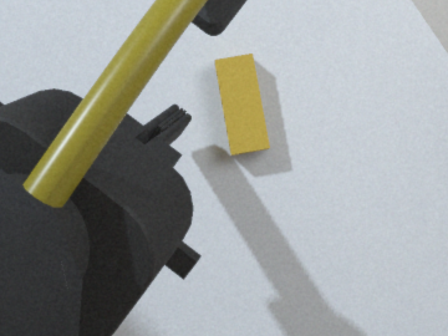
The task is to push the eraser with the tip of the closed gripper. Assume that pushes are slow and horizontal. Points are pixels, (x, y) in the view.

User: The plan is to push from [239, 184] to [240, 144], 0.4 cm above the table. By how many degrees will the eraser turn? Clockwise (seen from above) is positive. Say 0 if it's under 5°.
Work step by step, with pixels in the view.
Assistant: In the view, it goes mostly up.
The center of mass is at [241, 104].
The push's line passes through the center of mass.
Pushing up, through the center of mass, slides it with almost no turn.
Answer: 0
